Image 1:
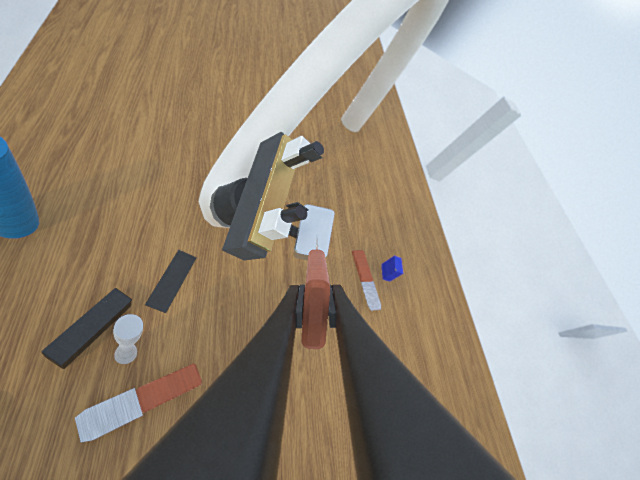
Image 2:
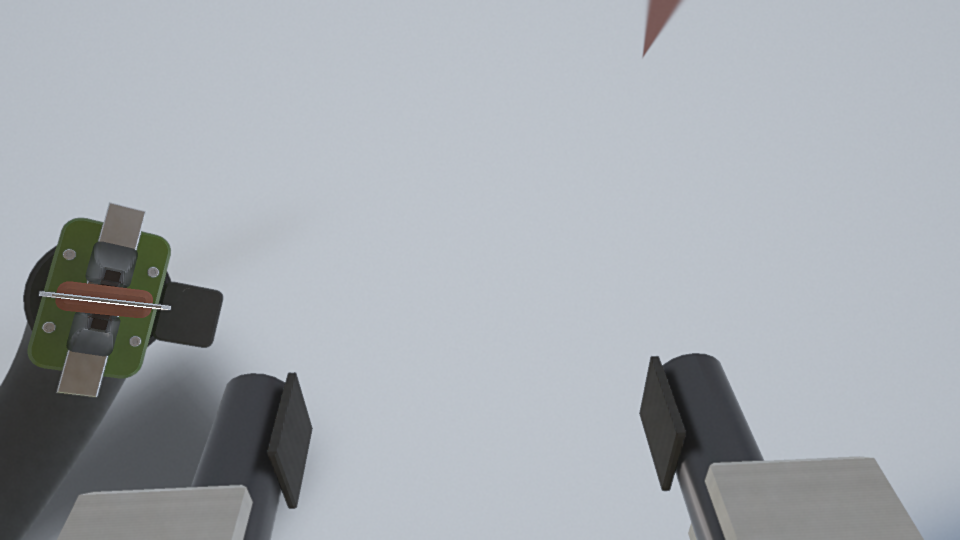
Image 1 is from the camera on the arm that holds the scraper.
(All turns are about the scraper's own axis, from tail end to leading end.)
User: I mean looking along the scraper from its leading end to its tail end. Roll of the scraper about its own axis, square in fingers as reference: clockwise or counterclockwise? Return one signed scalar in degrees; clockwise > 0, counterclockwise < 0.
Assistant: -5
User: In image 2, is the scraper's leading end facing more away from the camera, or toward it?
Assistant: toward
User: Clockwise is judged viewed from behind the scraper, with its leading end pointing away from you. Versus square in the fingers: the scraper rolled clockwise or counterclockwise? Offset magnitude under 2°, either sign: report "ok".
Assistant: clockwise
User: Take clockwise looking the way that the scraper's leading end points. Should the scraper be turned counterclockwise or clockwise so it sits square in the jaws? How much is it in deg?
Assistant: counterclockwise, 5°
